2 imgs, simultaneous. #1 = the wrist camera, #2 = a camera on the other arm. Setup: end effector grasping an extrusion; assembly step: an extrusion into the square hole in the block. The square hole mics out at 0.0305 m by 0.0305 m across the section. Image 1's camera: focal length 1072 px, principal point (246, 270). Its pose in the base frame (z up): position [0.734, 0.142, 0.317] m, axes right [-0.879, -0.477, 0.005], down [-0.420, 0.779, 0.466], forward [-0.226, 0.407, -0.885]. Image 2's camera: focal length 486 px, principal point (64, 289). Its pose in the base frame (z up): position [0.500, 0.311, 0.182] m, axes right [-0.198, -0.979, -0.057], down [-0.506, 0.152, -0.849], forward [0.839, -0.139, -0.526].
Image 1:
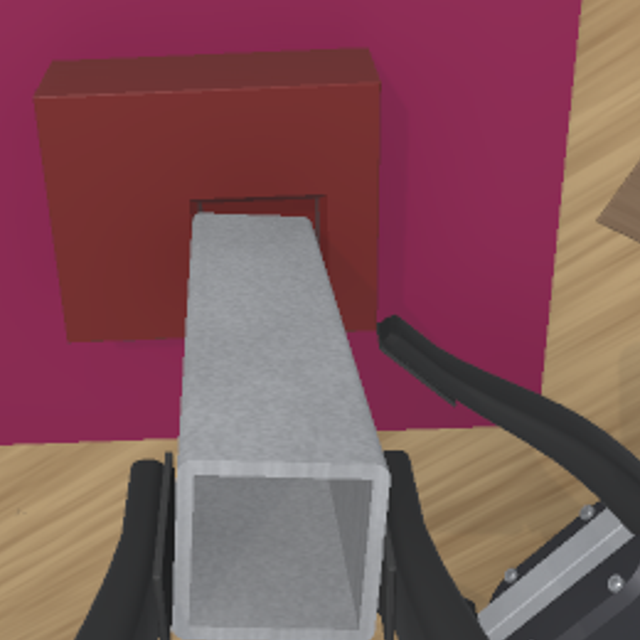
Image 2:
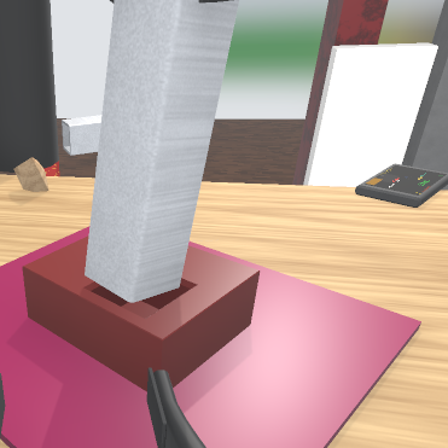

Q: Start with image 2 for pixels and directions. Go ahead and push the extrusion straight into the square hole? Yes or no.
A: No. Tilt the extrusion's back end 7.1° left and 5.7° to the near side, pivoting on its tip. Twist it 5.2° counterclockwise, as seen from its back end. Shift the extrusion 4 mm right. Then push it straight in.
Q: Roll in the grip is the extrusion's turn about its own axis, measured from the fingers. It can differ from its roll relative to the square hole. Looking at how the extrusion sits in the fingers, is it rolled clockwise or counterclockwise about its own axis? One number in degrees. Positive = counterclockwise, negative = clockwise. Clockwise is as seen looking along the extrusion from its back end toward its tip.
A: -5.1
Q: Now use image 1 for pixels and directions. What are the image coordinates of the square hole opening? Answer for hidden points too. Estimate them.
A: (260, 258)
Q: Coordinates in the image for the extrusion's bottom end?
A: (249, 271)
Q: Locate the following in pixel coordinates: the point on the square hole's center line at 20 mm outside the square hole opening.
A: (262, 296)
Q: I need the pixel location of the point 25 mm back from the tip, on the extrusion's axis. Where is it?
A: (253, 306)
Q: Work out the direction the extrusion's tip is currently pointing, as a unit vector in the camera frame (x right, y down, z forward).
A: [-0.03, -0.32, 0.95]
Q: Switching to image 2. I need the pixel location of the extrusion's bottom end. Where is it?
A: (131, 280)
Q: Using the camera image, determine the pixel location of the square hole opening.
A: (140, 286)
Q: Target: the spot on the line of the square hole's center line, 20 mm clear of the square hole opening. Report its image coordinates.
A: (141, 244)
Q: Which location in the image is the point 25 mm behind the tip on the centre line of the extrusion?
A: (140, 224)
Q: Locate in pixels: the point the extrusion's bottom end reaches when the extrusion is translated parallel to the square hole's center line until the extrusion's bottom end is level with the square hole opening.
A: (131, 285)
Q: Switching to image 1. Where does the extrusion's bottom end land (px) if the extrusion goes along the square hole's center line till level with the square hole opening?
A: (249, 266)
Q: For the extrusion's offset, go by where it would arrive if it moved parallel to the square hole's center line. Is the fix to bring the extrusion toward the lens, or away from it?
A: Toward the lens, 2 mm.
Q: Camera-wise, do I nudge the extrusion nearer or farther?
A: nearer
